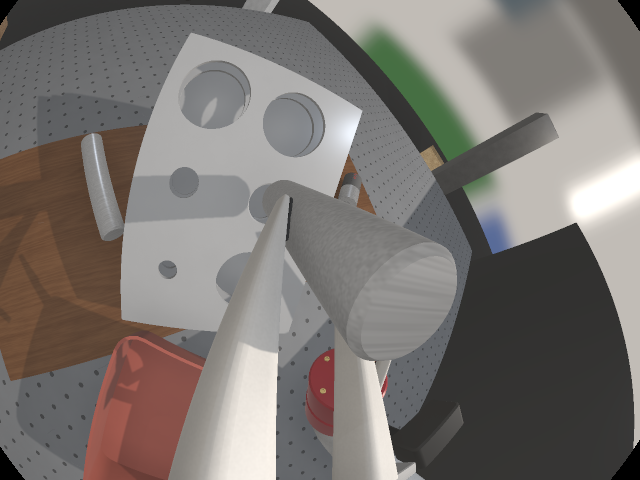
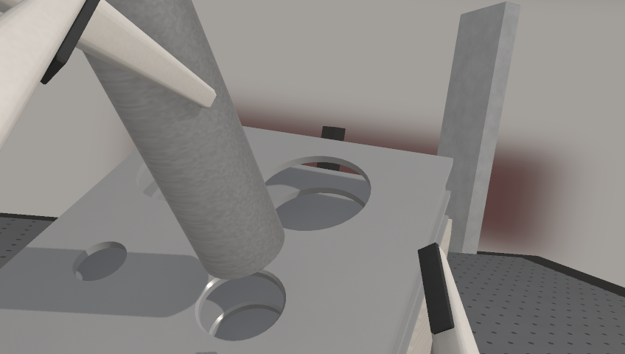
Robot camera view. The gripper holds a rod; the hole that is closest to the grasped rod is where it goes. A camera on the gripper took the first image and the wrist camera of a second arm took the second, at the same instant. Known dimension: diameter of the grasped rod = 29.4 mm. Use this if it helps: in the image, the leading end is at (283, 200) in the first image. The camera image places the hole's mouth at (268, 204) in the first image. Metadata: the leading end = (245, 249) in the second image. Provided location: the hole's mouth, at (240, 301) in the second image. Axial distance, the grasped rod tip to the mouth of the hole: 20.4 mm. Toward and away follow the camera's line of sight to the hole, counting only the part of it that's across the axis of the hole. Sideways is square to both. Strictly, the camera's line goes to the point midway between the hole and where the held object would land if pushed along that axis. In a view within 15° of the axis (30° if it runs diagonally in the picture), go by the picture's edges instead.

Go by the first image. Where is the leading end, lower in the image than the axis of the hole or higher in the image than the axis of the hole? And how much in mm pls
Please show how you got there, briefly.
Leading end at (283, 200), hole at (268, 204)
Gap along the axis ≈ 20.4 mm
Pushed straight in, it lands at (273, 196)
Its miss has a component of 9.3 px up in the image
Scale that way ≈ 1.32 px/mm
Offset = 9.3 / 1.32 = 7.0 mm
Answer: 7.0 mm higher
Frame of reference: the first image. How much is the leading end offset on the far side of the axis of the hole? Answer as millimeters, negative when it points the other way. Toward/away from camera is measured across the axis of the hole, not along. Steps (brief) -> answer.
The first image: leading end at (283, 200), hole at (268, 204)
The second image: leading end at (245, 249), hole at (240, 301)
Let g be the gap along the axis, d the offset away from the first image's camera, and s the offset downward in the first image
s ≈ -7.1 mm
In the first image it looks 7.4 mm out along the axis: 0.34 g + 0.94 d + 0.05 s = 7.4
In the second image it looks 16.1 mm out along the axis: 0.66 g - 0.59 d - 0.46 s = 16.1
Solving: g = 20.3 mm, d = 0.9 mm
Answer: 0.9
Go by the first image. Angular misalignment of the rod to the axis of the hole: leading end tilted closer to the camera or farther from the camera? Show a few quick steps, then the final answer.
If it were straight, the rod would be seen about 23° from end-on
It's seen about 15° from end-on
Its rear end leans 23 - 15 = 8° closer to the camera, so its leading end points farther from the camera
Answer: Farther
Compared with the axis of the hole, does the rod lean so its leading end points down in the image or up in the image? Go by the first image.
Up
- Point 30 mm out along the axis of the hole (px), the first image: (282, 212)
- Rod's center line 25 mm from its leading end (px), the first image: (291, 208)
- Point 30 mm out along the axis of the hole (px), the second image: (223, 241)
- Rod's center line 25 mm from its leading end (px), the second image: (218, 194)
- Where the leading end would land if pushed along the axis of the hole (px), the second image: (254, 289)
